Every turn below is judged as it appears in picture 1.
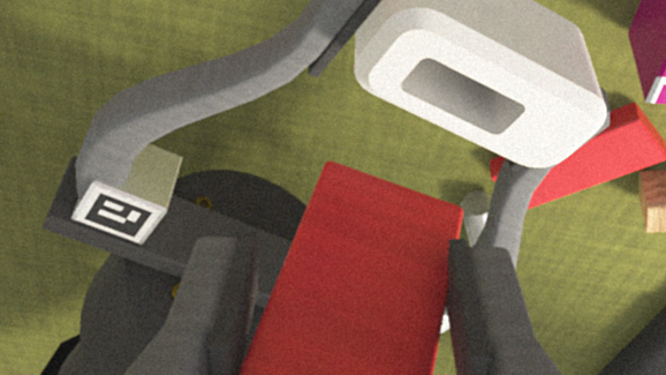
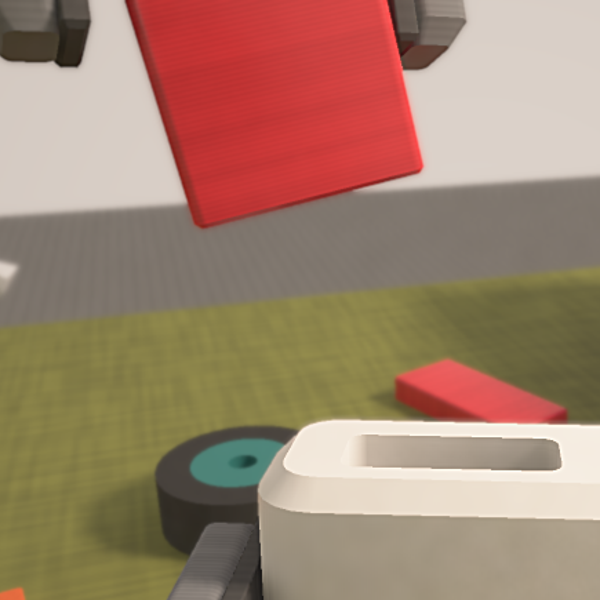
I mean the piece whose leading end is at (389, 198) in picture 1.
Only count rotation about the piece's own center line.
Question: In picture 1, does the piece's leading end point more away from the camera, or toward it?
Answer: away

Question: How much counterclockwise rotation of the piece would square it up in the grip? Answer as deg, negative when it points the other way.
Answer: +12

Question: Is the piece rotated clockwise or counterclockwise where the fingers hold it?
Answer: clockwise
